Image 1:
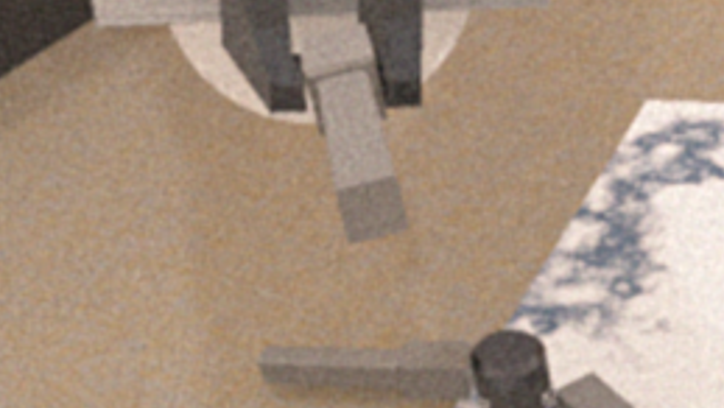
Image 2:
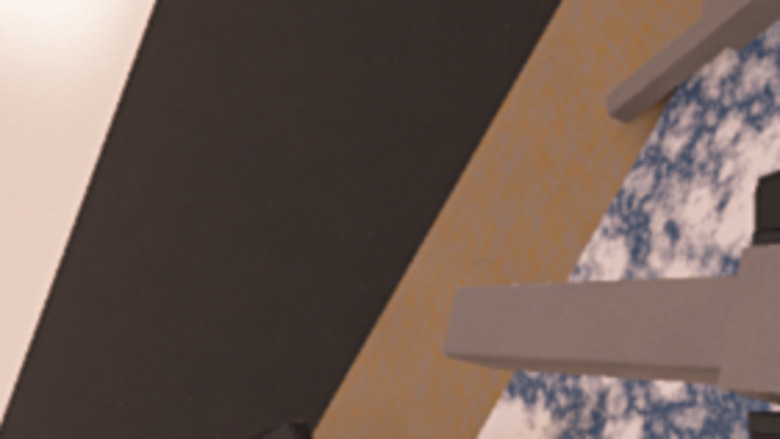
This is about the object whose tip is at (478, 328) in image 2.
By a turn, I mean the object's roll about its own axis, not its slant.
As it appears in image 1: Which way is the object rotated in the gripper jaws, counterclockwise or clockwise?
counterclockwise
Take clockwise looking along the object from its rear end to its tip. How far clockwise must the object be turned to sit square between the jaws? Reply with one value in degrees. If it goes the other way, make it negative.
-12
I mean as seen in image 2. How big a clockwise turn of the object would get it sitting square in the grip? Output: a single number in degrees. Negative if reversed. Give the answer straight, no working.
-12
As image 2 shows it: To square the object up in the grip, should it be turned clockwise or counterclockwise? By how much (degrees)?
12 degrees counterclockwise
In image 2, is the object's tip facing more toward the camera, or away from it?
away
